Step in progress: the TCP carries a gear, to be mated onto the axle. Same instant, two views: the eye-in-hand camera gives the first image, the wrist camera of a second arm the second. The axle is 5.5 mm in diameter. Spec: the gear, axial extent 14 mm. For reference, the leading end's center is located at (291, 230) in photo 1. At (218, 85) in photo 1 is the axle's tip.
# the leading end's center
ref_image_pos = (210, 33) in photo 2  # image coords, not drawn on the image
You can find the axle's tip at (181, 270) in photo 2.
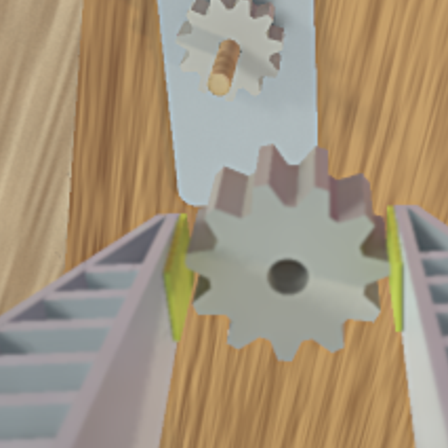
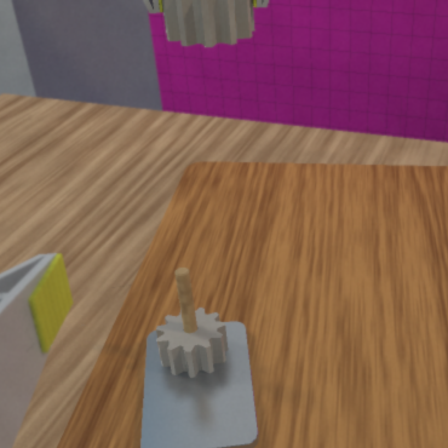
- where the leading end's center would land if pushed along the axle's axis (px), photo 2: (232, 257)

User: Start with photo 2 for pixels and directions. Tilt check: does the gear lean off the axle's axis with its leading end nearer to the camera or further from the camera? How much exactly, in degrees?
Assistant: 0°
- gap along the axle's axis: 0.086 m
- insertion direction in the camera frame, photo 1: [-0.04, -0.49, 0.87]
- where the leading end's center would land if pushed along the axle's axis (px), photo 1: (301, 59)
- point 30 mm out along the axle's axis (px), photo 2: (171, 201)

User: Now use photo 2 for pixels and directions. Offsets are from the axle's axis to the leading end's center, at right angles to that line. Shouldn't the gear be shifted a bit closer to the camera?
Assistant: Yes

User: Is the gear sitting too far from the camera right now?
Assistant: Yes
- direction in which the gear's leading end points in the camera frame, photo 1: [-0.04, -0.49, 0.87]
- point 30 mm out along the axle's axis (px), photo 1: (204, 132)

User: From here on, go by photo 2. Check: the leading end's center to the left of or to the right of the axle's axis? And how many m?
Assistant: 0.020 m right
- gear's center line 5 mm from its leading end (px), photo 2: (208, 17)
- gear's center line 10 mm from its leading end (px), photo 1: (289, 263)
